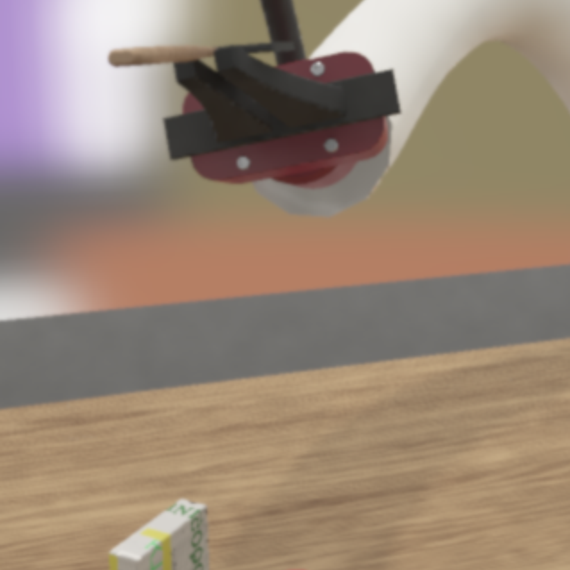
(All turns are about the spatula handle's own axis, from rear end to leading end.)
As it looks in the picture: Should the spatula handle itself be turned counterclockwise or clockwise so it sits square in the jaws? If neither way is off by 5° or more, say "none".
counterclockwise
